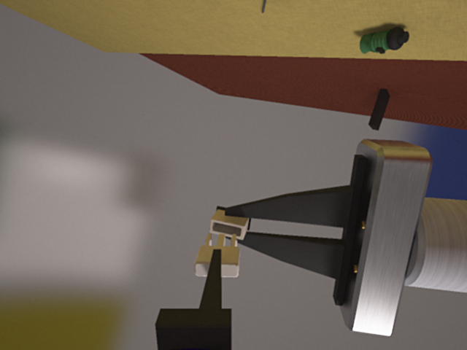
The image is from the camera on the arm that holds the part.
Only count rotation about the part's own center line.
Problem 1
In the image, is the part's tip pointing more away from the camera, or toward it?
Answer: Away

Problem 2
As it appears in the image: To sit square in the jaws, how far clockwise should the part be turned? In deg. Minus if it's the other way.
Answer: -0.2
